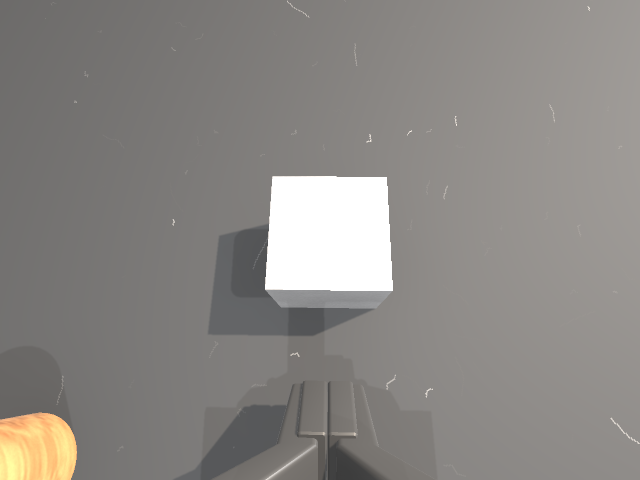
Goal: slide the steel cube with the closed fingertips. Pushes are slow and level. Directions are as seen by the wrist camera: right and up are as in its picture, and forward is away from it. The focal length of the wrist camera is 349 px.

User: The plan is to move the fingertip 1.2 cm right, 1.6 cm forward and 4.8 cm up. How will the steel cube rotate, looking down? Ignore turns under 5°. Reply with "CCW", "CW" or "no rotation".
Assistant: CCW

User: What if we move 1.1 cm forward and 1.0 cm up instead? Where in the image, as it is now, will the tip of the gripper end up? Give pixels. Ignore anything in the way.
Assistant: (327, 370)
